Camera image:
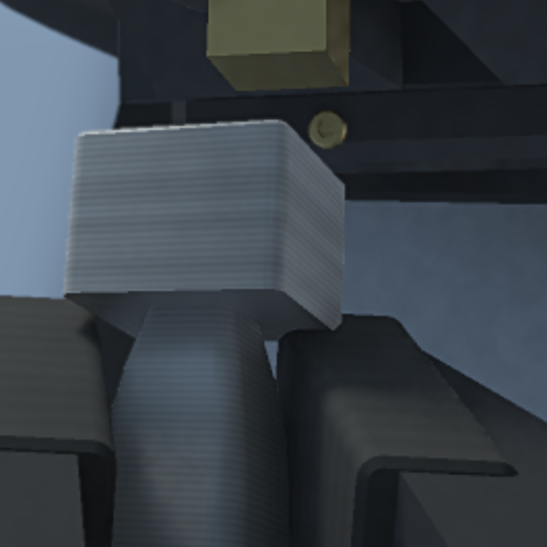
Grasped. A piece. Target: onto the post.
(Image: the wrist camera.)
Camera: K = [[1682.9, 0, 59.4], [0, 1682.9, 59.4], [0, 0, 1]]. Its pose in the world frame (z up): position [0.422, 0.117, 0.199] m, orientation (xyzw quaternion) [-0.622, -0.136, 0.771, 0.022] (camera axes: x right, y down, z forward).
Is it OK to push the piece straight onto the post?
Not yet. Tilt the piece's tail end 3 deg farther from the camera, pivoting on its leading end. Turn it 4 deg clockwise, as seen from its tail end. Move the piece 4 mm right and 2 mm farther from the camera. Then slide it straight on.
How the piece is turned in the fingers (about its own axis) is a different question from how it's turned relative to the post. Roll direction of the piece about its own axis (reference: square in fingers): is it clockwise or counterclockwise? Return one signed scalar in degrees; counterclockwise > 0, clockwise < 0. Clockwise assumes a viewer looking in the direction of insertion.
27
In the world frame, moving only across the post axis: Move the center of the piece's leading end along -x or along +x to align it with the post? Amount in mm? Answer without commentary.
2 mm -x
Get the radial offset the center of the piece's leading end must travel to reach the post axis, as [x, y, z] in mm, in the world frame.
[-1.9, 0.1, -4.2]
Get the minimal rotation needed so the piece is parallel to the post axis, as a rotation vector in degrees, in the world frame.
[0, 1, -3]
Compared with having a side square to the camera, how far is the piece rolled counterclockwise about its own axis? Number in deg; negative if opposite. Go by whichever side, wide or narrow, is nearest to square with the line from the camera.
20
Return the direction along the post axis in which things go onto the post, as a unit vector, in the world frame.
[-0.44, 0.87, 0.22]
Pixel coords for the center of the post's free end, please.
(279, 71)
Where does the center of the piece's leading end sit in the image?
(213, 159)
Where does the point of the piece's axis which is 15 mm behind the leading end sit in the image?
(202, 378)
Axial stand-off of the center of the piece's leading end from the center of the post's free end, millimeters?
7 mm
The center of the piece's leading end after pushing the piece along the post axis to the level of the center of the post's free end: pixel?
(217, 62)
